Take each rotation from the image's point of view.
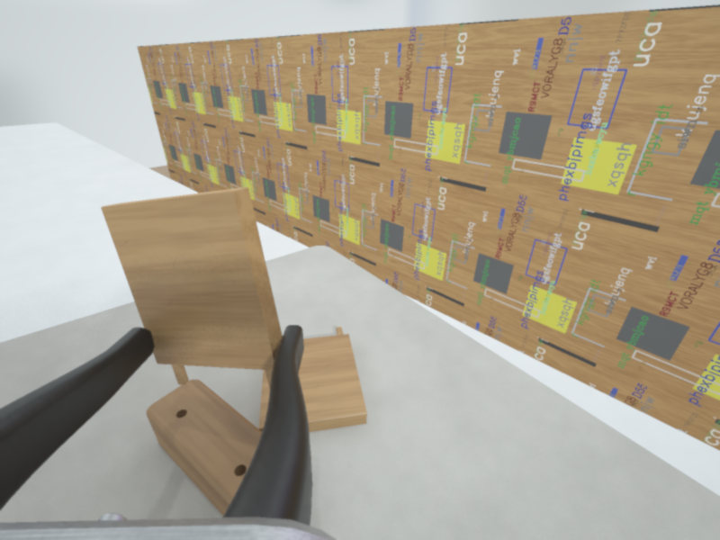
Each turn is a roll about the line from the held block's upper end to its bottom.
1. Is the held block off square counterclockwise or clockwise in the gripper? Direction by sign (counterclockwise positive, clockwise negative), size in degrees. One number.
-17
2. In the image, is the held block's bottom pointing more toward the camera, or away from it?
Away
